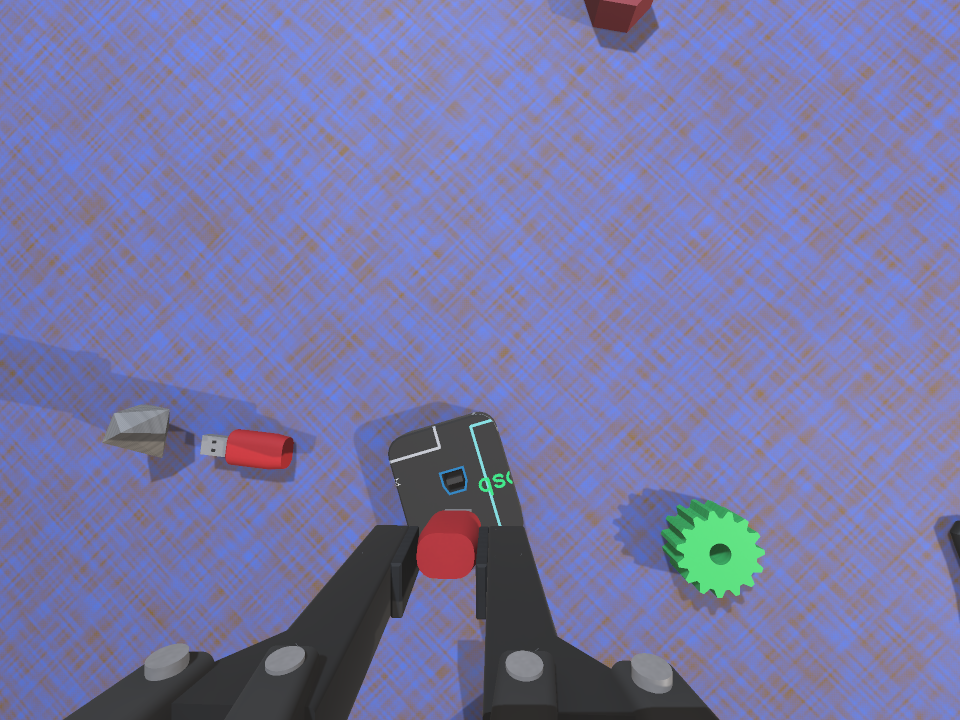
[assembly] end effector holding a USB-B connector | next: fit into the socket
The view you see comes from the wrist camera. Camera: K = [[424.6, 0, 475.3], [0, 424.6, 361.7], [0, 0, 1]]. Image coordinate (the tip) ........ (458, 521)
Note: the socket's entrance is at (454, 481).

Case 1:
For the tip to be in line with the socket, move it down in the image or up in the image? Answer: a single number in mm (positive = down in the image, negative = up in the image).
-3.6
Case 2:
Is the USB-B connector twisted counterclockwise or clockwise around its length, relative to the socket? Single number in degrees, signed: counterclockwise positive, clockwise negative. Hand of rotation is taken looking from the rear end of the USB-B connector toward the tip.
-16
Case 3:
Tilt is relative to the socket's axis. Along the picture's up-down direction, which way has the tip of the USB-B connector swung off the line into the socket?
Downward
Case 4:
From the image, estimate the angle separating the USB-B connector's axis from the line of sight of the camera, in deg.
13 degrees
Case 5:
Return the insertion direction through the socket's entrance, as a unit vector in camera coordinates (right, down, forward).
[0.06, 0.04, 1.00]
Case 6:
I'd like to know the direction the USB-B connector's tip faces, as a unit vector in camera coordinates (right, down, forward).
[0.04, 0.15, 0.99]
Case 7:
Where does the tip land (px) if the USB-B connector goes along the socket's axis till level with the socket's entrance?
(467, 490)
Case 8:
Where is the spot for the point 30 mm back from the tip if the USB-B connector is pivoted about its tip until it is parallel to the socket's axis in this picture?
(445, 563)
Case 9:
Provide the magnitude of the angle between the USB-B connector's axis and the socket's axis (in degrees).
7 degrees
